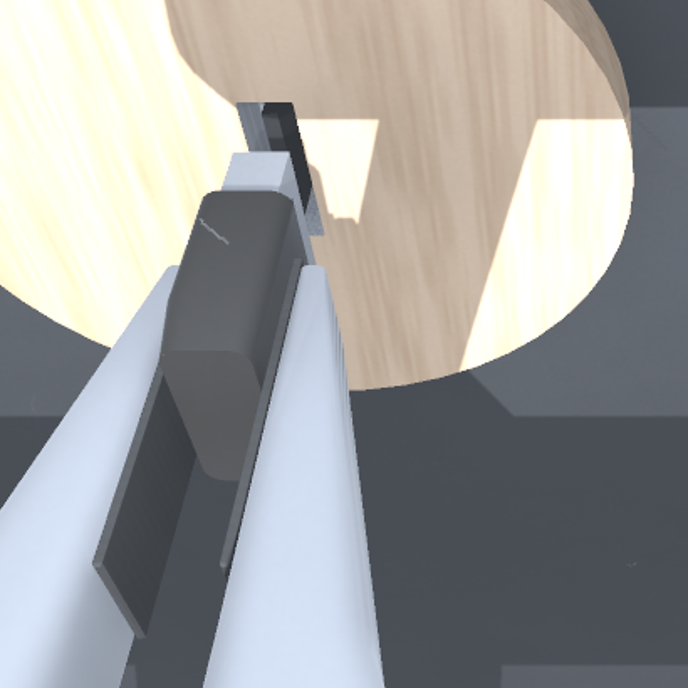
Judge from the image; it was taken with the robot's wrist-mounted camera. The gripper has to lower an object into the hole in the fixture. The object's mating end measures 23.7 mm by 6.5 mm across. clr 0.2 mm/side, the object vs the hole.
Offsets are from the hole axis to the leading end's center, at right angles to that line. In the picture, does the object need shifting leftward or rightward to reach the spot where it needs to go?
It needs shifting leftward.
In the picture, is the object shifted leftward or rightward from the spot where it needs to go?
It's shifted rightward.
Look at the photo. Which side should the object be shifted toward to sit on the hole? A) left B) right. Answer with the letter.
A
